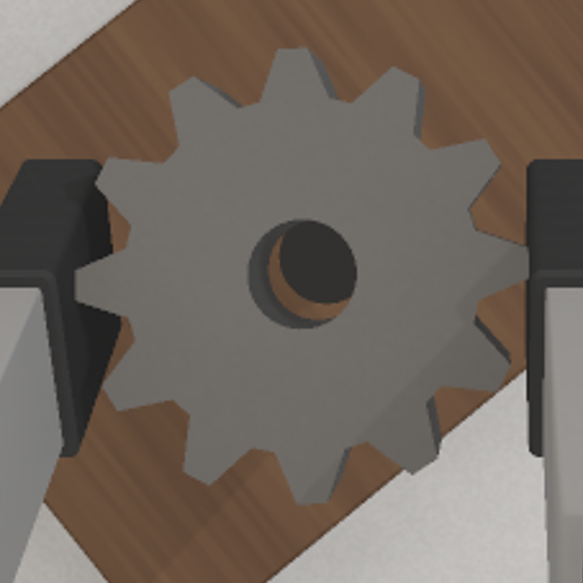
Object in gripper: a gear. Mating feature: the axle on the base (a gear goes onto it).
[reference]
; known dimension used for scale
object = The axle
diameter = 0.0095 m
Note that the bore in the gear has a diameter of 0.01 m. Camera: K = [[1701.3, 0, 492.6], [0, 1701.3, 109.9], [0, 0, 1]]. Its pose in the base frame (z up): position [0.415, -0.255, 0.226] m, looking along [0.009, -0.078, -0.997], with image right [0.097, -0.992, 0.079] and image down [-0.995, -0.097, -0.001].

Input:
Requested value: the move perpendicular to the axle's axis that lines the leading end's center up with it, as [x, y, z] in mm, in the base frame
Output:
[1.4, -0.6, 0.0]
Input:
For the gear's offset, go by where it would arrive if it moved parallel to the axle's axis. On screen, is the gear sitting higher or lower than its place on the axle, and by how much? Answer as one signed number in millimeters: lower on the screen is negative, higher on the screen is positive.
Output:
-1.3 mm
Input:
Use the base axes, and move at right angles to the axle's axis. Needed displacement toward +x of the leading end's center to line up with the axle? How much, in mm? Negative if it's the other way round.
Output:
1.4
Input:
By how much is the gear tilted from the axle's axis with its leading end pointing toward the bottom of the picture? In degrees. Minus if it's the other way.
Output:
0
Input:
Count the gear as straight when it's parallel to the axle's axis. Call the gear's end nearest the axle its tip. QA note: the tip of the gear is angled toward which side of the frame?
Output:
Right
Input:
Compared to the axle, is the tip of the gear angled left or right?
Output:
Right.
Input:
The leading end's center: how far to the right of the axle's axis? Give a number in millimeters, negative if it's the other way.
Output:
-0.7
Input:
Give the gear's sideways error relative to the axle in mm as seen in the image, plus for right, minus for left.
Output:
-0.7 mm
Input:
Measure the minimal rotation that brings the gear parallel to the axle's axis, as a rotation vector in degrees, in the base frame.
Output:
[2, 0, 0]
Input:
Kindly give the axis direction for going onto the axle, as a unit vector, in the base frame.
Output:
[-0.05, -0.05, -1.00]
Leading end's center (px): (318, 269)
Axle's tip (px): (326, 256)
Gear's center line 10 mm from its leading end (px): (307, 272)
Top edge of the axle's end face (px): (327, 208)
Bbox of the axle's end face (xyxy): [279, 208, 374, 303]
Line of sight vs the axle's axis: 4°
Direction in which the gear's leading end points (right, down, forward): [0.00, 0.06, 1.00]
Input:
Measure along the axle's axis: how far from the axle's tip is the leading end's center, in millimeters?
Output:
Hard to tell when looking along the axis: probably 0 to 13 mm. A look from the side would settle it.
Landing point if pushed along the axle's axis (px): (319, 269)
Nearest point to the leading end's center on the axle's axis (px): (326, 256)
